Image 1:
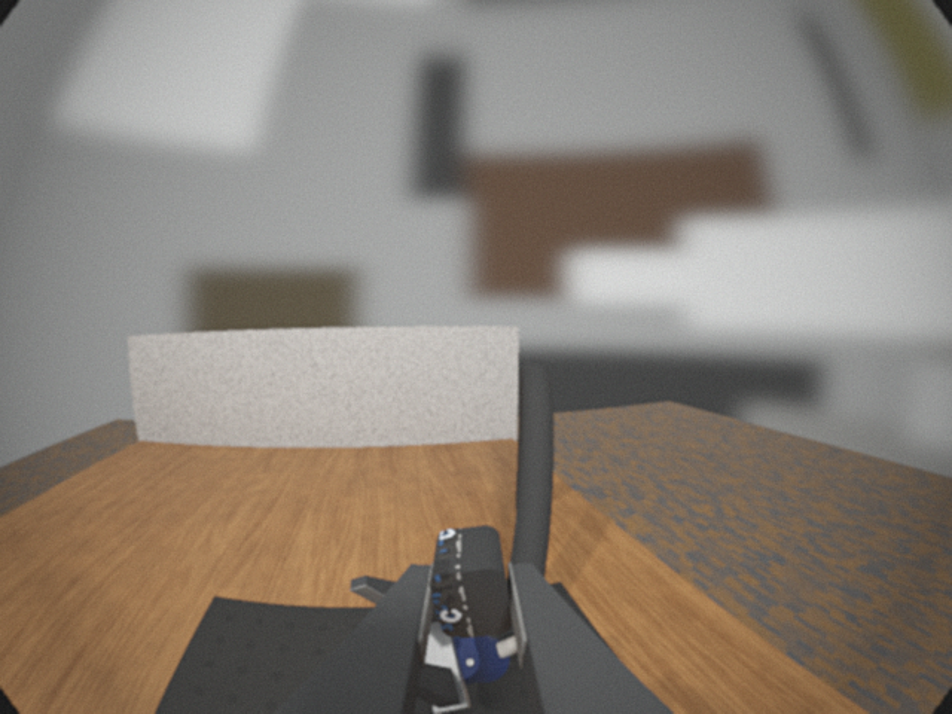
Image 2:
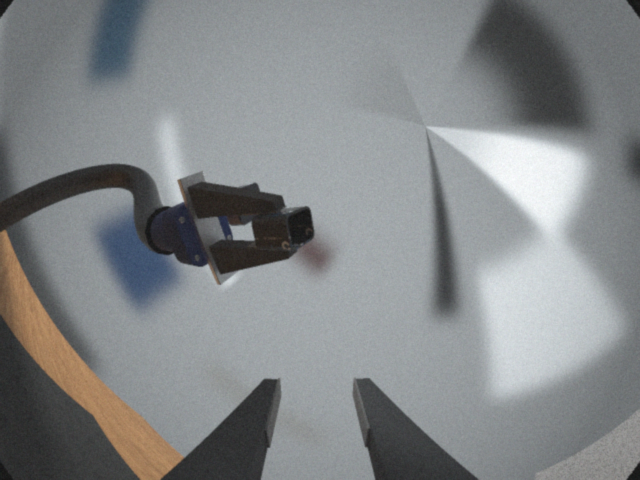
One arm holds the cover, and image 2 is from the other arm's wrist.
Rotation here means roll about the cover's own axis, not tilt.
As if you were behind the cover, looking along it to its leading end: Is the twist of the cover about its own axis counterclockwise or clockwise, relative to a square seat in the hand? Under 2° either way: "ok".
counterclockwise

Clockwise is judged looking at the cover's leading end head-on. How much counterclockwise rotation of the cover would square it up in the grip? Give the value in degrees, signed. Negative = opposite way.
+8

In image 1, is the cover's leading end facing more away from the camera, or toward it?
away

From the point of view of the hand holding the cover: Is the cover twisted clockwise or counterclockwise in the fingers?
counterclockwise
